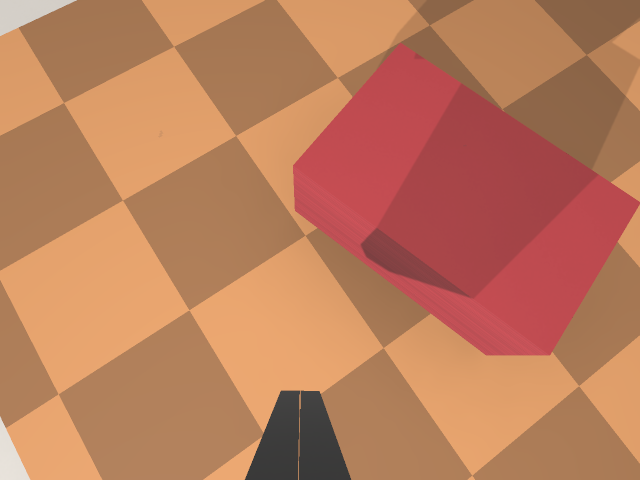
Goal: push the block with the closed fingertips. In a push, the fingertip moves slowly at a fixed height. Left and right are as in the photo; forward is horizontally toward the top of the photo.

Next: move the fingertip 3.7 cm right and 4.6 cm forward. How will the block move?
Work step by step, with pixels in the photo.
The push goes from (299, 403) to (435, 225).
In the photo, it goes mostly up.
The center of mass is at (445, 207). Projected to the push's height, it's at (462, 190).
The push's line passes through the center of mass.
Pushing up, through the center of mass, slides it with almost no turn.
Answer: It slides along with almost no turn.
